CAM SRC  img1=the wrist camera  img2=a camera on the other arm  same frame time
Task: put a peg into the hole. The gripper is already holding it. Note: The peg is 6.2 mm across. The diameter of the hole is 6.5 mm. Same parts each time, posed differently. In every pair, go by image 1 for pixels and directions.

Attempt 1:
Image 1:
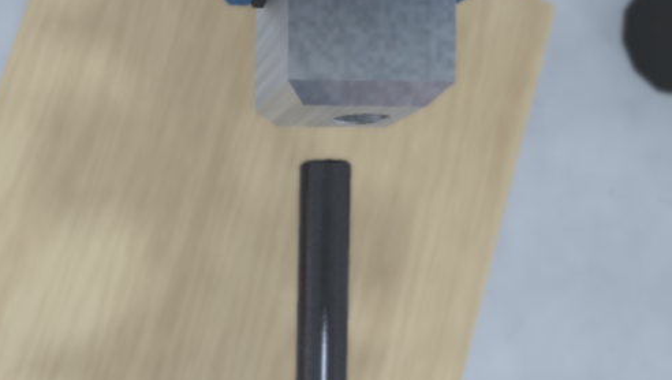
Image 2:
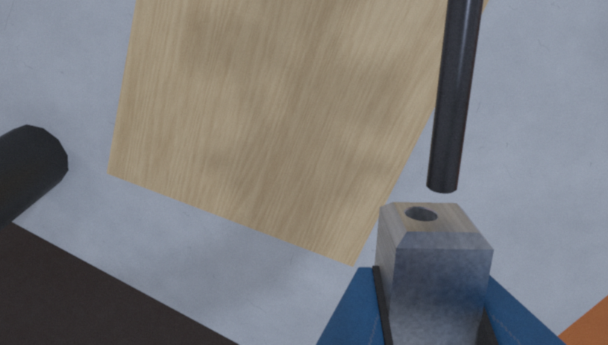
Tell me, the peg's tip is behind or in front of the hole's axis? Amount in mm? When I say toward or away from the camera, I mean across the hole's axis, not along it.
0 mm
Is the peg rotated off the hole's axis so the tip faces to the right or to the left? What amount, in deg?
1° right
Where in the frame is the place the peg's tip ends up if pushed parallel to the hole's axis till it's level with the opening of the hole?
x=325, y=121

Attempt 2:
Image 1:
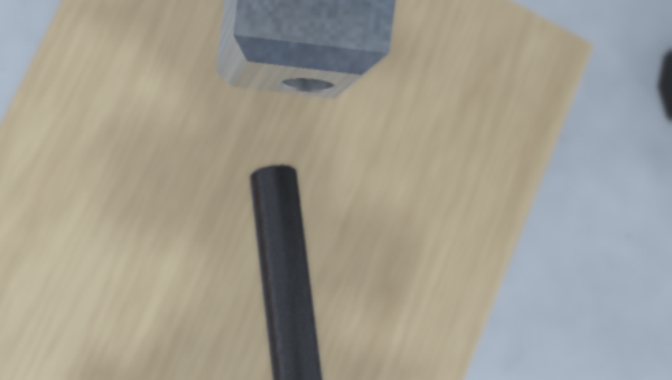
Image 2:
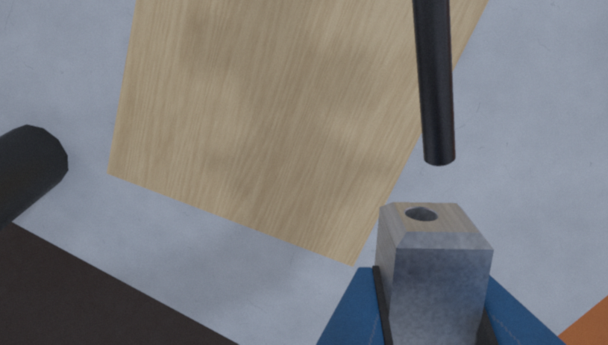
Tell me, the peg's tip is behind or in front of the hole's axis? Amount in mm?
1 mm behind
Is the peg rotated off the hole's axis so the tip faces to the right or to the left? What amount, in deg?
13° left
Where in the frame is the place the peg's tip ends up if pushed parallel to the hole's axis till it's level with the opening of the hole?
x=283, y=85

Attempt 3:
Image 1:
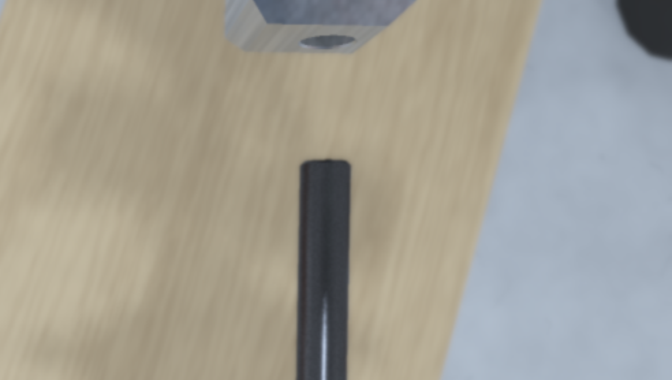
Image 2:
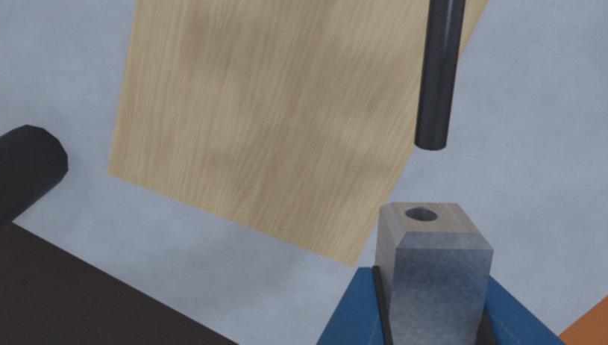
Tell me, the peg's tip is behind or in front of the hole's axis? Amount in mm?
0 mm
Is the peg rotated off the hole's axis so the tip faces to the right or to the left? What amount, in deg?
0°
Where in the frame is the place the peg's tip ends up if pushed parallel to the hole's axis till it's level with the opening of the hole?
x=327, y=42

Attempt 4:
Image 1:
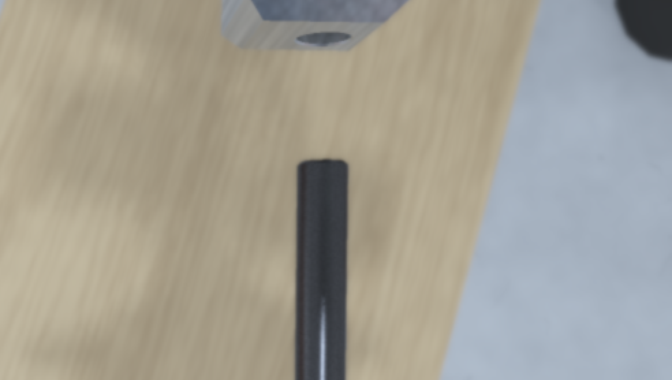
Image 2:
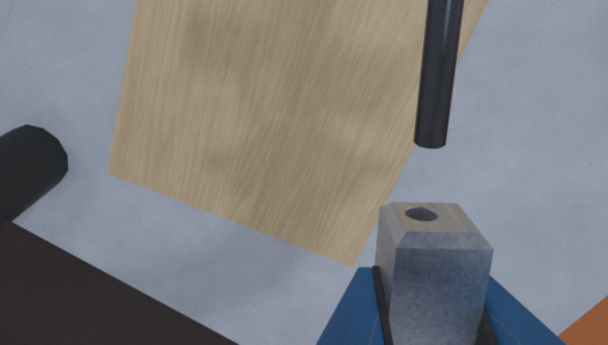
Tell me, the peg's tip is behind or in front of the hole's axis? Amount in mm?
0 mm
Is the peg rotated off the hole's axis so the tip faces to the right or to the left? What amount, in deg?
0°
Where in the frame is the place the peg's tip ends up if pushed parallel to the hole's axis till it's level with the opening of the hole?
x=324, y=39

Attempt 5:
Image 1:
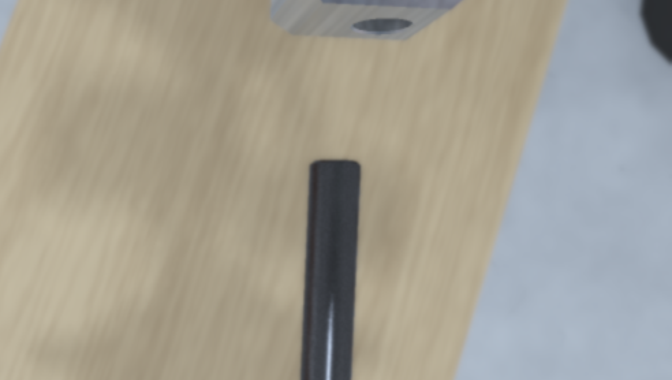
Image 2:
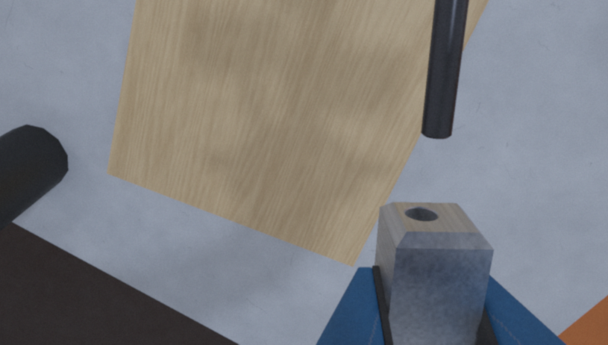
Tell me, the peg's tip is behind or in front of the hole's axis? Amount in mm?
5 mm behind
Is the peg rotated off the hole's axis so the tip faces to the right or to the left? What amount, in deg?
0°
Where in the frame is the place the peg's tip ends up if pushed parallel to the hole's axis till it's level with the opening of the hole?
x=341, y=38

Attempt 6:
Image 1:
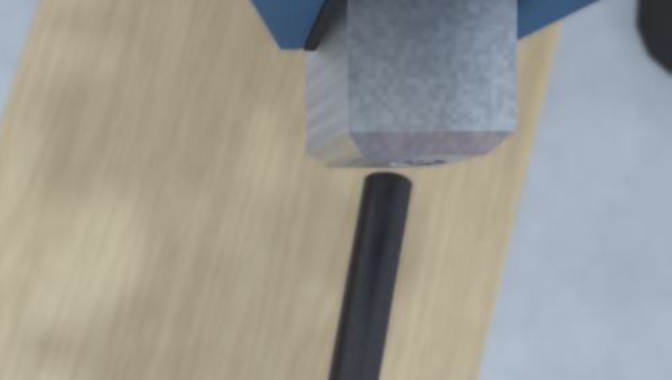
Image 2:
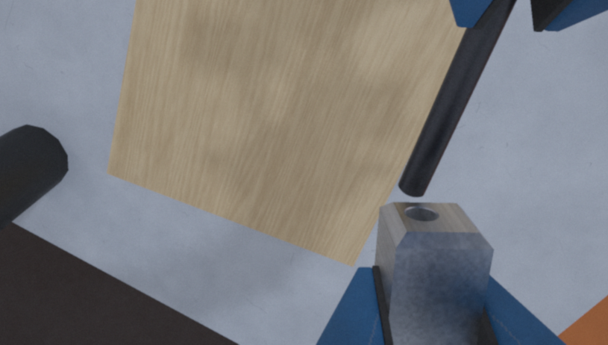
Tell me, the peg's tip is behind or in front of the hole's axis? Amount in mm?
9 mm behind
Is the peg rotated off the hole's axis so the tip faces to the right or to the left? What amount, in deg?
9° right
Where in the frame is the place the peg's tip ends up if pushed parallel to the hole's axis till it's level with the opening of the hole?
x=388, y=171
